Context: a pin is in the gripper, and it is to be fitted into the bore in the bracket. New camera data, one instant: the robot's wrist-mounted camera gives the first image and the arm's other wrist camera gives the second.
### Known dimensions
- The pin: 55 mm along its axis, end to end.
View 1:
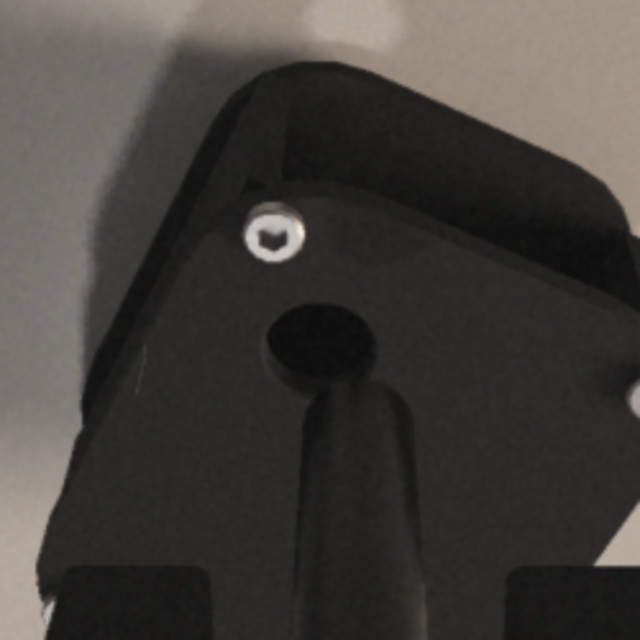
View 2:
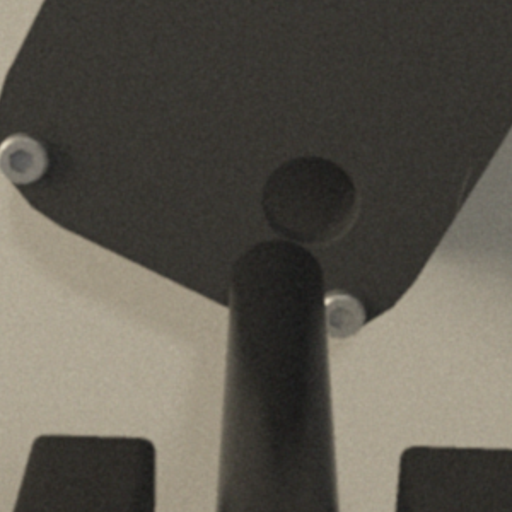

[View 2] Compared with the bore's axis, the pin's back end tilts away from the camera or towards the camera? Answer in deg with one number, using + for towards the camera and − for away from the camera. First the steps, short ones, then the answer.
If it were straight, the pin would be seen about 26° from end-on
It's seen about 31° from end-on
Its back end leans 31 - 26 = 5° away from the camera, so its tip points towards the camera
=> -5
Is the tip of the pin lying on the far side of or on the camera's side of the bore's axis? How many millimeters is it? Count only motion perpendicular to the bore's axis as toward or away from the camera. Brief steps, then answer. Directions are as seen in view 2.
View 2: tip at (277, 281), bore at (311, 202)
View 1: tip at (358, 427), bore at (318, 351)
Let g be the gap along the axis, d the offset away from view 2's camera, and s the offset to the right in view 2
s ≈ -3.7 mm
In view 2 it looks 7.3 mm out along the axis: 0.38 g + 0.92 d + 0.03 s = 7.3
In view 1 it looks 5.9 mm out along the axis: 0.57 g - 0.82 d + 0.1 s = 5.9
Solving: g = 14.2 mm, d = 2.2 mm
=> 2.2 mm to the far side
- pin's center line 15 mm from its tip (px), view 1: (358, 543)
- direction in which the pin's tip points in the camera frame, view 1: [0.00, -0.35, 0.94]
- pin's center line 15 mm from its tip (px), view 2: (277, 372)
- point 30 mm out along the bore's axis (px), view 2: (321, 341)
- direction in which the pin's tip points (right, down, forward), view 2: [0.00, -0.35, 0.94]
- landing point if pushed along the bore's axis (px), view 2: (276, 222)
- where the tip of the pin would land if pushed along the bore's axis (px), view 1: (358, 328)
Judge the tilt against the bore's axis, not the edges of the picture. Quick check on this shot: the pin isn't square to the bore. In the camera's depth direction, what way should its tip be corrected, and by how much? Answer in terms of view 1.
Toward the camera, 5°
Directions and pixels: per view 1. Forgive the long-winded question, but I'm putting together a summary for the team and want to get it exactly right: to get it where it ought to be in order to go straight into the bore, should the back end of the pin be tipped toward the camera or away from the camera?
Away
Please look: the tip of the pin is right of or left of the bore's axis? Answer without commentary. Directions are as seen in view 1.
right
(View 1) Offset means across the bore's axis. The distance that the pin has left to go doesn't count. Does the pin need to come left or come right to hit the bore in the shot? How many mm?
Left, 3.5 mm
